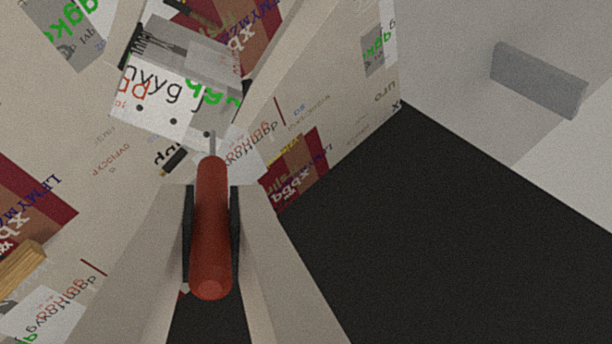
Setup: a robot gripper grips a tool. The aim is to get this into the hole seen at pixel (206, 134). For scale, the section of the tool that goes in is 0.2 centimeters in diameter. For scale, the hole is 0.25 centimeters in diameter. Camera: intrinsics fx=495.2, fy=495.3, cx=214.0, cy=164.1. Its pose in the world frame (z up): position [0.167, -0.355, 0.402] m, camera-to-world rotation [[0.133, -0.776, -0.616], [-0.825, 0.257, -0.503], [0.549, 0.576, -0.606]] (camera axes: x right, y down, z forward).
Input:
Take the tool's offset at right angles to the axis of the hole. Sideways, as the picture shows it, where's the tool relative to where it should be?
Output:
Too far right
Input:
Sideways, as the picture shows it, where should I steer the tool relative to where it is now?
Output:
Further left
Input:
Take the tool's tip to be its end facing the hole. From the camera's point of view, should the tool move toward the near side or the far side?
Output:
Toward the far side.
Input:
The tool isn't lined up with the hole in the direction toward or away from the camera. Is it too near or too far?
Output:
Too near
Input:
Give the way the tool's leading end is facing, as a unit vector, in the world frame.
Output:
[-0.23, -0.57, -0.79]
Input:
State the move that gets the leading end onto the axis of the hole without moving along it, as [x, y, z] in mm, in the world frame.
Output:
[-4.6, 1.8, -0.4]
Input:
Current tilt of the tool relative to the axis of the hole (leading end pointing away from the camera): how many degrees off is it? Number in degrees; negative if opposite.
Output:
3.5
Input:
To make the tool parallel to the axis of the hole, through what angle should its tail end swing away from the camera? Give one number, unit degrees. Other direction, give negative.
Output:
3.5
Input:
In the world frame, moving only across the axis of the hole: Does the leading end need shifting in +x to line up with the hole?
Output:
no
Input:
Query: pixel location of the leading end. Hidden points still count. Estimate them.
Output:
(212, 129)
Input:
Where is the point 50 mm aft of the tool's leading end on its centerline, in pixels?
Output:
(211, 203)
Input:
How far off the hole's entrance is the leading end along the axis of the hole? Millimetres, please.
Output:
5.5 mm
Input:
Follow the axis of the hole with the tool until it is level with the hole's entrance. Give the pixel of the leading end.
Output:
(213, 123)
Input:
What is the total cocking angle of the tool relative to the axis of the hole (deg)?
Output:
3.5 degrees
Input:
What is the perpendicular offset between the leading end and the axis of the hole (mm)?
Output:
5.0 mm
